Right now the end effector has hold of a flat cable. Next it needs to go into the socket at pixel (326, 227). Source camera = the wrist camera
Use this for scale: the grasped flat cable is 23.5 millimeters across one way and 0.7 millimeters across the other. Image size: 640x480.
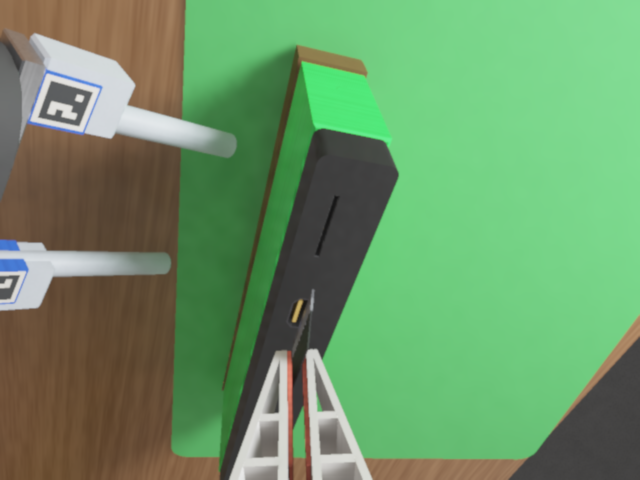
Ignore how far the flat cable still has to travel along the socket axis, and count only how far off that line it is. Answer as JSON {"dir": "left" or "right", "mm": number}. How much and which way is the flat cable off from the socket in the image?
{"dir": "left", "mm": 10.8}
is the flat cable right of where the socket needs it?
no
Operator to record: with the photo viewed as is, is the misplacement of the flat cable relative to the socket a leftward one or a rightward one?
Leftward
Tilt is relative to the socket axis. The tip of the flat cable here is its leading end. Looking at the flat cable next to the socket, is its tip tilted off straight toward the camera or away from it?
Its tip is tilted off away from the camera.
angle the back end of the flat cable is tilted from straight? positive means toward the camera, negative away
+7°
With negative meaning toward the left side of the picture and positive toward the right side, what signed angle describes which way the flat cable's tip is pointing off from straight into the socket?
+7°
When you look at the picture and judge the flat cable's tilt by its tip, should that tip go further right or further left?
The tip should go further left.
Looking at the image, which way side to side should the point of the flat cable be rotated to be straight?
Left
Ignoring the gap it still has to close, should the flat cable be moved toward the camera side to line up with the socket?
Yes
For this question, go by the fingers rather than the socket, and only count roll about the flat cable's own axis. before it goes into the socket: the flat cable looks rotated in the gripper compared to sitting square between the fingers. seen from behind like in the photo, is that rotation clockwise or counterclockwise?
clockwise
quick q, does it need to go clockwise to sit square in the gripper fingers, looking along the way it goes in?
no
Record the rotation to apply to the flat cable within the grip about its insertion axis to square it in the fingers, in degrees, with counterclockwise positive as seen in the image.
+16°
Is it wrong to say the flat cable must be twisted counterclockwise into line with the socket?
No
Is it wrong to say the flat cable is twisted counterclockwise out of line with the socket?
Yes
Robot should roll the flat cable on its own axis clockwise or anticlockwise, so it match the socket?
anticlockwise
